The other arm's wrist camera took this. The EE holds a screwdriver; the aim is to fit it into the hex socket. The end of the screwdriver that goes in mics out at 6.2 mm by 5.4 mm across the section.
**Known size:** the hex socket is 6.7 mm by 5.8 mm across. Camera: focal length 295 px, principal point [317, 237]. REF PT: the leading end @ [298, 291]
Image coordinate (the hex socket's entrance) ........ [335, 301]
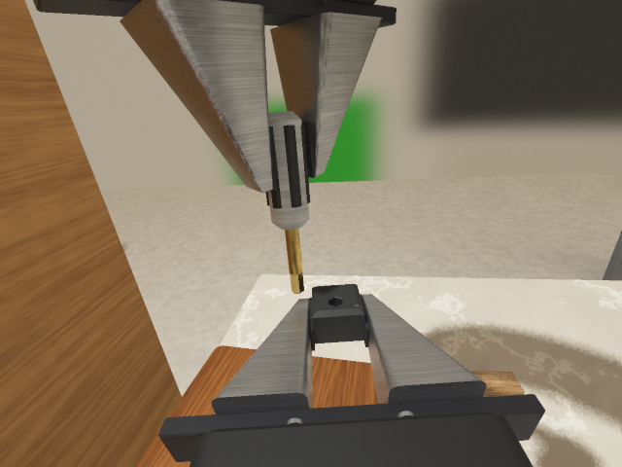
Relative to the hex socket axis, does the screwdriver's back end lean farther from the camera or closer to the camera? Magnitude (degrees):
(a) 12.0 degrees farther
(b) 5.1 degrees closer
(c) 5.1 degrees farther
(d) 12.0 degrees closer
c
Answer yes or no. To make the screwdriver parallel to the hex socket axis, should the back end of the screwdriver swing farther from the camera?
No
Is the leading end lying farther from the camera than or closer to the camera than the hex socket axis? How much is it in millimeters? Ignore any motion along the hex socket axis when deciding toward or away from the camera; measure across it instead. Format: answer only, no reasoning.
Farther, 8.4 mm
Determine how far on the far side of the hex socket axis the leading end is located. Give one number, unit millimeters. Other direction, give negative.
8.4
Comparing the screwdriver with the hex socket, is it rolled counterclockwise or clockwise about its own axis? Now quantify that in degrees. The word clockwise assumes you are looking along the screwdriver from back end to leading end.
Can't tell exactly from this view: somewhere between 4.0 degrees clockwise and 25.0 degrees counterclockwise. I'd look again from closer, or from another side.
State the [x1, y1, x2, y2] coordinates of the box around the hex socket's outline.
[328, 296, 342, 305]
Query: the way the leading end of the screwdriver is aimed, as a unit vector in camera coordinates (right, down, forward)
[0.07, 0.94, 0.32]
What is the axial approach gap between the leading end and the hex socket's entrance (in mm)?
1.4 mm
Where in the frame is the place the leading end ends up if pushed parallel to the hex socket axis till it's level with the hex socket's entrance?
[298, 293]
